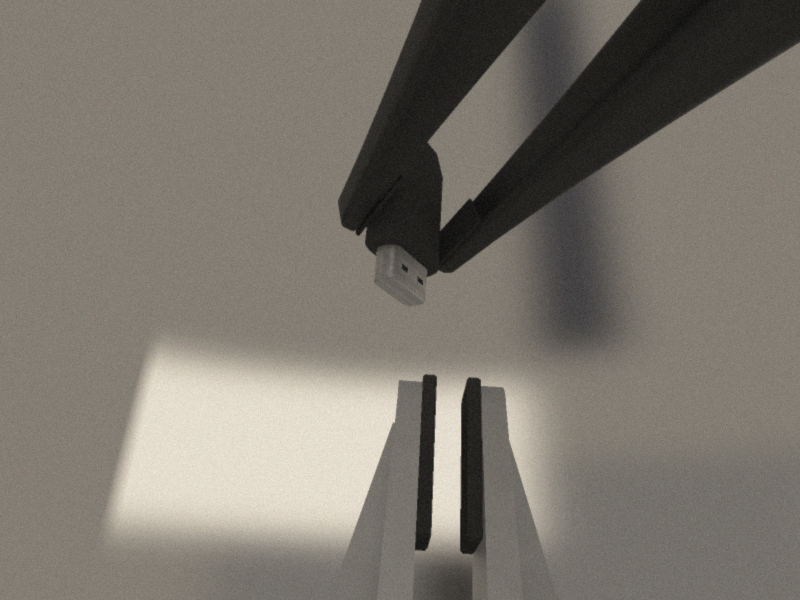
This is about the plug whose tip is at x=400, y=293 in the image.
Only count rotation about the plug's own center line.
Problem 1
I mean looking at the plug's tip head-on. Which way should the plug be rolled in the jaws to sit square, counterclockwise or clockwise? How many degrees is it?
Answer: 22° counterclockwise
